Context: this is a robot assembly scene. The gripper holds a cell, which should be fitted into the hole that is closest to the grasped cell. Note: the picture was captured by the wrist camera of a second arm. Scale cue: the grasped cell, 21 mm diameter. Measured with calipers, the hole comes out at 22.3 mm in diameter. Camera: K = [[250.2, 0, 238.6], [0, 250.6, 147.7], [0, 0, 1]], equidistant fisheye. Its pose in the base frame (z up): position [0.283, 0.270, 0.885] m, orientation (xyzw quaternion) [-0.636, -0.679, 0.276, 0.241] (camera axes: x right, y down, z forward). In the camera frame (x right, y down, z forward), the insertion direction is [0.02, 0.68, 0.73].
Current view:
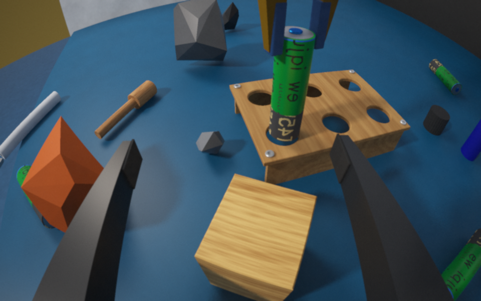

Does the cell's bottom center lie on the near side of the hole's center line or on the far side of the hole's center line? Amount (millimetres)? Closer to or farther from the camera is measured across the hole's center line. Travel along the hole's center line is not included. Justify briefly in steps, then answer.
Bottom at (284, 130), hole at (282, 133)
Gap along the axis ≈ 2.1 mm
Pushed straight in, it lands at (283, 133)
Its miss has a component of 0.4 px to the far side
Scale that way ≈ 1.0 px/mm
Offset = 0.4 / 1.0 = 0.4 mm
=> far side, 0.4 mm

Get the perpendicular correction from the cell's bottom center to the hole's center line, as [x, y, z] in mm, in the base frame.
[0.3, -0.8, 0.0]

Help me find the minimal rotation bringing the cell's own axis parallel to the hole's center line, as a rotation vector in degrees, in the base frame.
[0, 0, 0]

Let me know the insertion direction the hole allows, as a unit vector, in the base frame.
[0.00, 0.00, -1.00]

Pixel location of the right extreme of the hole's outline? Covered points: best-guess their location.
(298, 135)

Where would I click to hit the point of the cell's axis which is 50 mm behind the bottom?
(292, 65)

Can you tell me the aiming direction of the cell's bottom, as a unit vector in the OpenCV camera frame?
[0.02, 0.68, 0.73]

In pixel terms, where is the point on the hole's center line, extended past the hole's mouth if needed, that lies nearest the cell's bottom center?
(282, 131)
